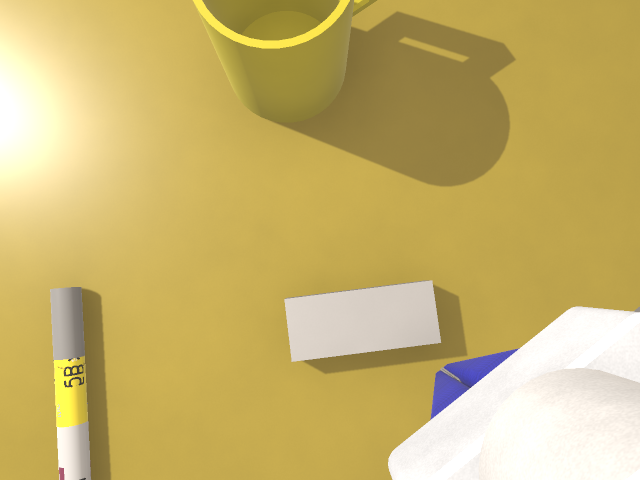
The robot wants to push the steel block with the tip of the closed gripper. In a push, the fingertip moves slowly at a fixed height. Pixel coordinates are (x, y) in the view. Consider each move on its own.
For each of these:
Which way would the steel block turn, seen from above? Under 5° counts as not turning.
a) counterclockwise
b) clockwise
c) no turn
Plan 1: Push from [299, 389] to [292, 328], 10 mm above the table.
b
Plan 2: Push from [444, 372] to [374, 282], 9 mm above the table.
a
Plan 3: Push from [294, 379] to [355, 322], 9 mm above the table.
b
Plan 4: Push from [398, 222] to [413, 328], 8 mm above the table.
b
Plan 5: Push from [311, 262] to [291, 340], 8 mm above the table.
a
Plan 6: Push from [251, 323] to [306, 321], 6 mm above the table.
c
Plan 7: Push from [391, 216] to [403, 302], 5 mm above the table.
b
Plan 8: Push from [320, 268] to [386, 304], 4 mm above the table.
b
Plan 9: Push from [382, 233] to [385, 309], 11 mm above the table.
b
